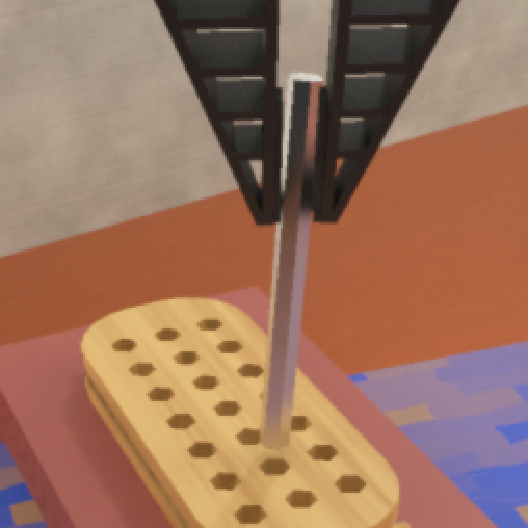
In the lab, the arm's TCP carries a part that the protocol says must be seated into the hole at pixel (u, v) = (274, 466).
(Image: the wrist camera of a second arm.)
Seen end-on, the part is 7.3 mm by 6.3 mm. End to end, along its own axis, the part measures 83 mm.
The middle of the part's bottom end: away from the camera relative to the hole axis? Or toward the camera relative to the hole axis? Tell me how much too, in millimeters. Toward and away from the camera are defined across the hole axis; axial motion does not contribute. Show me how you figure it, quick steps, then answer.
Tip at (274, 443), hole at (274, 466)
Gap along the axis ≈ 3.0 mm
Pushed straight in, it lands at (274, 454)
Its miss has a component of 12.6 px away from the camera
Scale that way ≈ 2.51 px/mm
Offset = 12.6 / 2.51 = 5.0 mm
=> 5.0 mm away

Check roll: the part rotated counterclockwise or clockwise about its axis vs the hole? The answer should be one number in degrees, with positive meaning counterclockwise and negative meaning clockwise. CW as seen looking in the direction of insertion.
-11

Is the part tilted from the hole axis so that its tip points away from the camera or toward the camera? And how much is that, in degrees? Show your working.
Tip at (274, 443)
50 mm back along its center line: (292, 236)
If it were straight, that would be at (272, 248)
The difference has a component of 15.6 px away from the camera
At about 2.09 px/mm, that's 15.6 / 2.09 = 7.5 mm
Its back end leans asin(7.5 / 50) = 9° that way, so its tip points toward the camera
=> 9 degrees toward

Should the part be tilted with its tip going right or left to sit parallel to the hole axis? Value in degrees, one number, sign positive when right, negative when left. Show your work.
Tip at (274, 443)
50 mm back along its center line: (292, 236)
If it were straight, that would be at (272, 248)
The difference has a component of 20.4 px right
At about 4.72 px/mm, that's 20.4 / 4.72 = 4.3 mm
Its back end leans asin(4.3 / 50) = 5° that way, so its tip points left
=> 5

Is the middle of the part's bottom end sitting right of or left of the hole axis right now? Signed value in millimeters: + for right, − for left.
-0.2
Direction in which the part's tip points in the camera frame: [-0.07, 0.87, 0.49]
